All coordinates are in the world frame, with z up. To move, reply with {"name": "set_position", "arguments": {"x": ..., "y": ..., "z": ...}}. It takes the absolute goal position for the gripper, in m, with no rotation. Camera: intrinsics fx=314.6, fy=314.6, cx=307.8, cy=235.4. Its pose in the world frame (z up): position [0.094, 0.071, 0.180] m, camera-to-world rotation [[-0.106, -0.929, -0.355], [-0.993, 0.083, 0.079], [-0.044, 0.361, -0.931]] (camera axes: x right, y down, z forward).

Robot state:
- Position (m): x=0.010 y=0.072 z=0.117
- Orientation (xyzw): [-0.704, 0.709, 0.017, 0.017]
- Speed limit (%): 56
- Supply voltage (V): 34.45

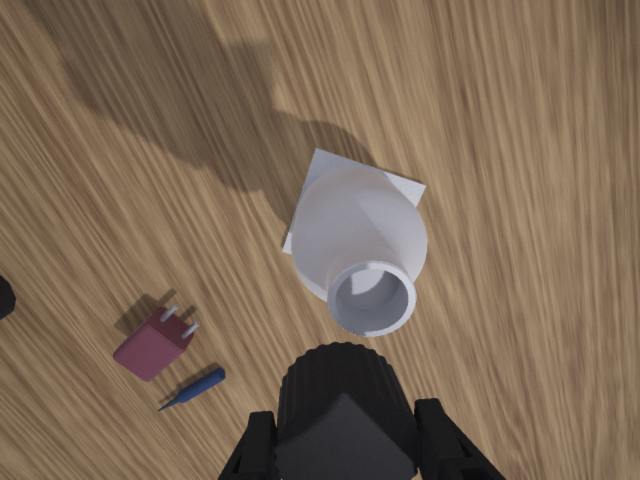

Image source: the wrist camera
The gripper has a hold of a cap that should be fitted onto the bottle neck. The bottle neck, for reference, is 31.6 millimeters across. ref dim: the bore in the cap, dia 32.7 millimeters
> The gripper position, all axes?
x=0.010 y=0.072 z=0.117
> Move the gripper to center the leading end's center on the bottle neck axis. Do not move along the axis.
{"name": "set_position", "arguments": {"x": 0.031, "y": 0.058, "z": 0.117}}
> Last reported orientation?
[-0.704, 0.709, 0.017, 0.017]
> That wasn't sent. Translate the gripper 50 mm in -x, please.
{"name": "set_position", "arguments": {"x": -0.040, "y": 0.072, "z": 0.117}}
